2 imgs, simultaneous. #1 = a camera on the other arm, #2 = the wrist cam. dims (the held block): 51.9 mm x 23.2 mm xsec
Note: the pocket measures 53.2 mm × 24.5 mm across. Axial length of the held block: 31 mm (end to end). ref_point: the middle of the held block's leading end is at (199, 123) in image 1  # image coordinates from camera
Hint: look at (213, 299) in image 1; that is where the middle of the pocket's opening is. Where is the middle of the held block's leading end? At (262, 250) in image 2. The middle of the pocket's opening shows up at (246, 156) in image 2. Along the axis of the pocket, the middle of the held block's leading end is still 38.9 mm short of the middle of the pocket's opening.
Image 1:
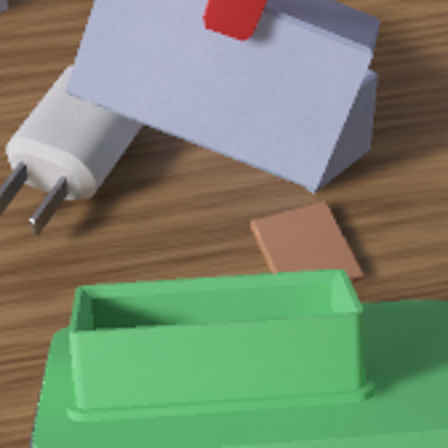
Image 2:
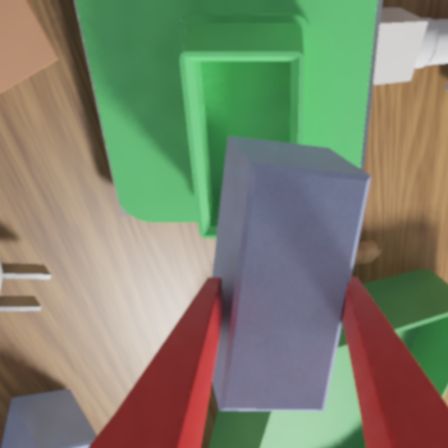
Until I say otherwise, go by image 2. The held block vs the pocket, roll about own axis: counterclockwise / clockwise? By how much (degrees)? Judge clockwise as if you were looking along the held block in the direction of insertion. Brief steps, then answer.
Across its leading end, its midline runs from (218, 247) to (305, 253)
Matched to the pocket, that would run from (218, 255) to (305, 245)
So it's rolled about 11° clockwise
Answer: Clockwise, 11°
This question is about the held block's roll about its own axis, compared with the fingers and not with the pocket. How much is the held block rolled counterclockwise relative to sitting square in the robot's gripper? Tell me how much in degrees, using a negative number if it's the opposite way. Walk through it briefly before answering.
Across its leading end, its midline runs from (218, 247) to (305, 253)
Square in the fingers, that would run from (218, 253) to (305, 247)
So it's rolled about 9° clockwise
Answer: -9
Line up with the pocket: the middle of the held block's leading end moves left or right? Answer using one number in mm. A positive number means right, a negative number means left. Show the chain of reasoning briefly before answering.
Leading end at (262, 250), pocket at (246, 156)
Gap along the axis ≈ 38.9 mm
Pushed straight in, it lands at (265, 158)
Its miss has a component of 19.1 px right
Scale that way ≈ 3.59 px/mm
Offset = 19.1 / 3.59 = 5.3 mm
Answer: -5.3
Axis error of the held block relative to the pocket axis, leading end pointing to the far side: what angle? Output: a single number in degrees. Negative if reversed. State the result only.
23
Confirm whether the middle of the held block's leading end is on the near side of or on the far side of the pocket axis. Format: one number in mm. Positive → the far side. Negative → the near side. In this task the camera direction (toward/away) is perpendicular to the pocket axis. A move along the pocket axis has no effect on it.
0.6
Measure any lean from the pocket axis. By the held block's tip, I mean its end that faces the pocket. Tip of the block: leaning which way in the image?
Left
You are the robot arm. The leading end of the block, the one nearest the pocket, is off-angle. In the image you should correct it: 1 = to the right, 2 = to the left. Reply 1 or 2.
1
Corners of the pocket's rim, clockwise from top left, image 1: (90, 289), (331, 273), (346, 309), (85, 327)
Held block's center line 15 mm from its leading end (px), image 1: (224, 56)
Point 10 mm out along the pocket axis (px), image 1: (211, 253)
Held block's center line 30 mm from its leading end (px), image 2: (291, 299)
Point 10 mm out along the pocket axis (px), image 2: (244, 177)
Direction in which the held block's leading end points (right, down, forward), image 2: [-0.21, -0.40, 0.89]
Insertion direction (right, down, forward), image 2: [0.00, -0.72, 0.69]
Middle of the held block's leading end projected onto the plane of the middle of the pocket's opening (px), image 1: (210, 307)
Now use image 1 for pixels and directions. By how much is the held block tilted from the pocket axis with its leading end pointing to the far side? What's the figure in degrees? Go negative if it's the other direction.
13
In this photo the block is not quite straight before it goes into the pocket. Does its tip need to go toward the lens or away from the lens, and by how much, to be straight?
Toward the lens, 13°
